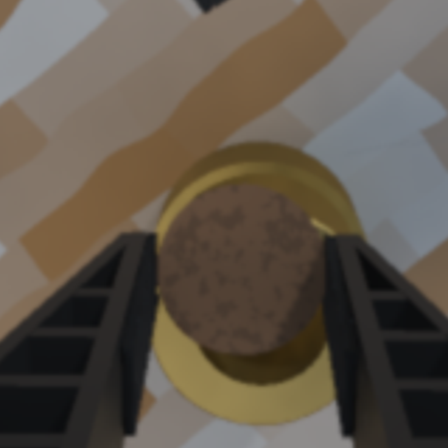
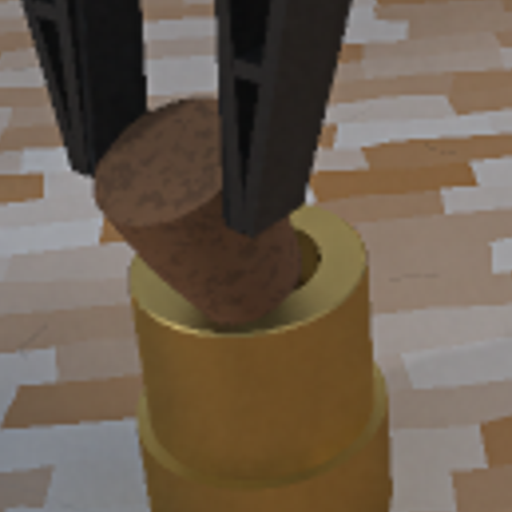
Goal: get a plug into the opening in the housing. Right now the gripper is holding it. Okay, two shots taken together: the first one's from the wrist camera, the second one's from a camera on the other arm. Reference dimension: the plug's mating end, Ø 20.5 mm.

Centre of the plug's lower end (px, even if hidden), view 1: (224, 285)
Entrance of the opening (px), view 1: (261, 320)
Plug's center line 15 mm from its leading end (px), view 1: (234, 275)
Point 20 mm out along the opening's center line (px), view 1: (264, 368)
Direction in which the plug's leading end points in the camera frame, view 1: [-0.12, 0.17, 0.98]
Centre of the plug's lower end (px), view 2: (248, 276)
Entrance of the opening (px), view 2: (248, 261)
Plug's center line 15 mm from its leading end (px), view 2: (203, 209)
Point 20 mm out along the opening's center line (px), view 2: (235, 142)
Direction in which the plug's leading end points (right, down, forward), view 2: [0.33, 0.66, 0.67]
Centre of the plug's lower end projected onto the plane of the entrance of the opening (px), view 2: (250, 295)
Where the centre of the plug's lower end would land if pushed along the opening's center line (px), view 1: (224, 279)

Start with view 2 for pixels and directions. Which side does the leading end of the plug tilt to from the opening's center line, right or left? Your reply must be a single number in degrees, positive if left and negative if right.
-19.5

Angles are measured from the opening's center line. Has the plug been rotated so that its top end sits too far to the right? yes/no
no

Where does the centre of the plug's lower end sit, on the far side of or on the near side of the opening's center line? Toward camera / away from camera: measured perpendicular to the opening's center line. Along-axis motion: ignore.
Near side

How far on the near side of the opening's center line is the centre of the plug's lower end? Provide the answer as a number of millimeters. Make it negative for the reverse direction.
9

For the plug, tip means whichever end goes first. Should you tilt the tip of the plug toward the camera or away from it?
toward

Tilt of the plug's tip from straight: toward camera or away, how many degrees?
Away, 12.6°

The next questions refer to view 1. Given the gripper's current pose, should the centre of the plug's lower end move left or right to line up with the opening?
Right

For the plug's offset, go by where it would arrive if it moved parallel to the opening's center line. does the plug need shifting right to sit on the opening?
yes

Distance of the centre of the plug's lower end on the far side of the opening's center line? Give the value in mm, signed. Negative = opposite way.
-6

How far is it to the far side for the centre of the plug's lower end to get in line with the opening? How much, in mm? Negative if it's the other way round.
6
